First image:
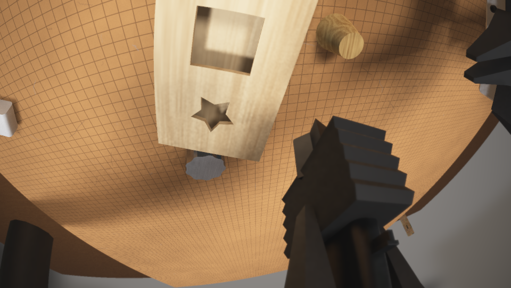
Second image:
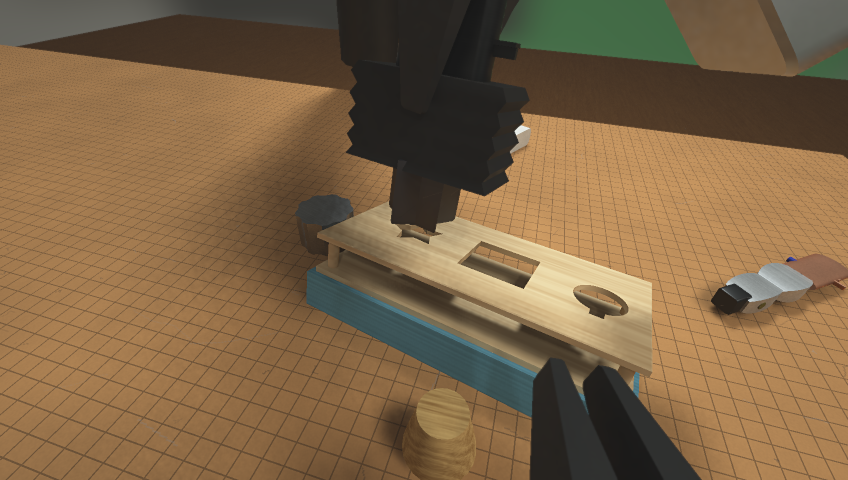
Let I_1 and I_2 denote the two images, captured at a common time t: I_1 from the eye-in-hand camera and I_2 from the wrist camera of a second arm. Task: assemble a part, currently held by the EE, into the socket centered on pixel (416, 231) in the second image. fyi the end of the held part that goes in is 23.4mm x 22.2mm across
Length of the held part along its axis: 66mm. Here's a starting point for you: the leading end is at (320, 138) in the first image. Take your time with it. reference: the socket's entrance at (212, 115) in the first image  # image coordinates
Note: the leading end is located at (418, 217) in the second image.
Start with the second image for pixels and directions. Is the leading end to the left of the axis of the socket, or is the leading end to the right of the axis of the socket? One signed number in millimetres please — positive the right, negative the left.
-0.1
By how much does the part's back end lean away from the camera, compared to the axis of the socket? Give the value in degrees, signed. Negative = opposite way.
0
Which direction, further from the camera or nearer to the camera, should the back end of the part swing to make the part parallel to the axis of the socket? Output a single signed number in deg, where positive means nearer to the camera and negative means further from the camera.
0
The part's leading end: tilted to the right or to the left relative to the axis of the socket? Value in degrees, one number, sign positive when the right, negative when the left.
0
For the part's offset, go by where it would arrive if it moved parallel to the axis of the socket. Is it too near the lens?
Yes
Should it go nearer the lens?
No
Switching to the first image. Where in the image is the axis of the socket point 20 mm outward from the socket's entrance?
(206, 139)
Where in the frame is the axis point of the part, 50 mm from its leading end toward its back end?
(344, 253)
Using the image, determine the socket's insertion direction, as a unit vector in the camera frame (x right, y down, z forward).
[0.02, -0.70, 0.71]
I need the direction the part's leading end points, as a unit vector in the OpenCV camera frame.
[0.02, -0.70, 0.71]
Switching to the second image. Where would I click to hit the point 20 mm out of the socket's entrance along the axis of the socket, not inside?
(423, 193)
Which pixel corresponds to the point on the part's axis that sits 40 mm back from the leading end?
(438, 92)
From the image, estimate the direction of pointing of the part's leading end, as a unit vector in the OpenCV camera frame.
[-0.15, 0.89, 0.43]
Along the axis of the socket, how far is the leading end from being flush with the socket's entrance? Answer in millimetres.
29.7 mm
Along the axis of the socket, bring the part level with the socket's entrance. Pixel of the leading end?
(407, 291)
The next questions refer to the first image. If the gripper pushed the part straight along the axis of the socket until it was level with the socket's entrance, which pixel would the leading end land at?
(310, 99)
